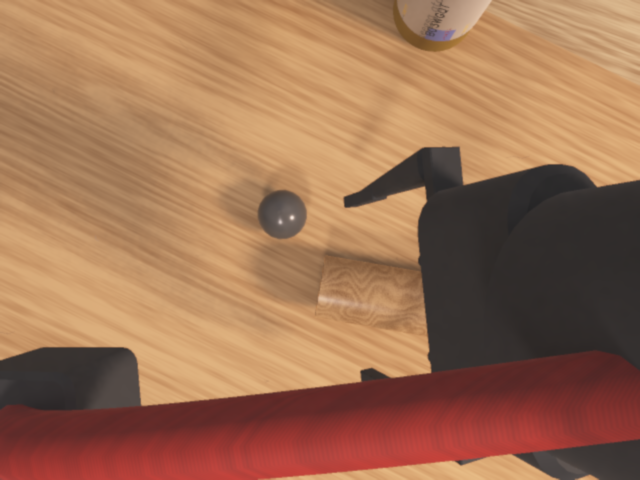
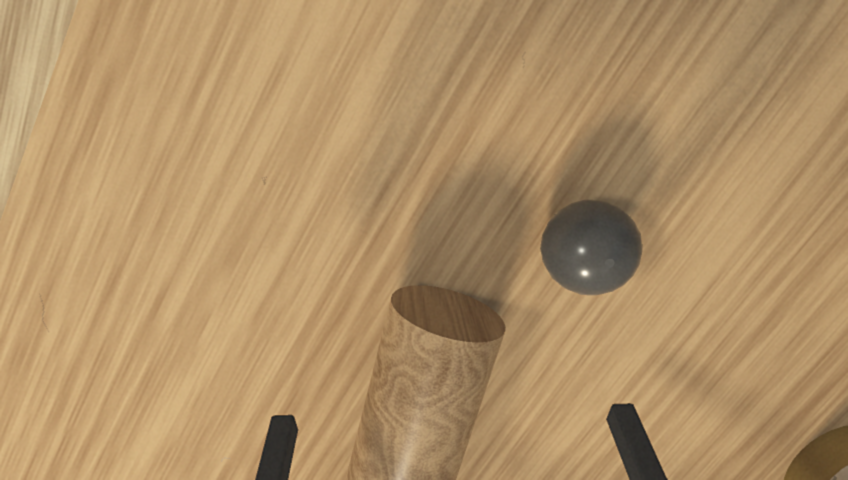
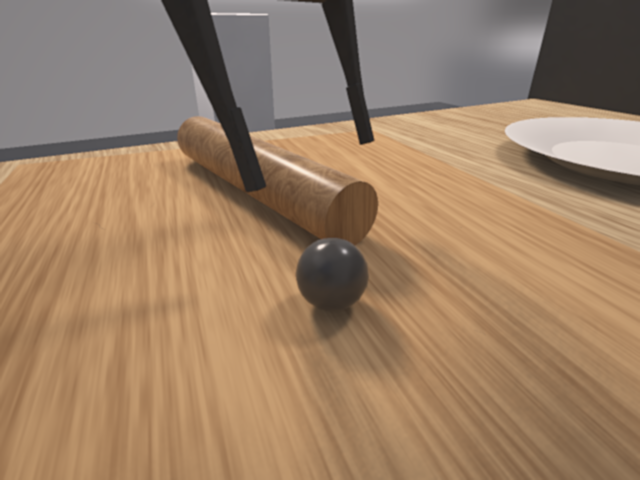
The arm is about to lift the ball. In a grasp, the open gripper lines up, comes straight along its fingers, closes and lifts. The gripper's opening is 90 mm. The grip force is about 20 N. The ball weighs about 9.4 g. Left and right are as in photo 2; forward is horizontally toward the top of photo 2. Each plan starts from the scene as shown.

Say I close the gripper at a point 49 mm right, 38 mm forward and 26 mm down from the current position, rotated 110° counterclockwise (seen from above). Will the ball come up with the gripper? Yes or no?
Yes

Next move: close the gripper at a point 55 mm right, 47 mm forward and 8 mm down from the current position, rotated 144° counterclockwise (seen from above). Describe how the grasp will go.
The fingers miss it, and close on air.

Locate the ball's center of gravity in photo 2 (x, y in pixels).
(589, 247)
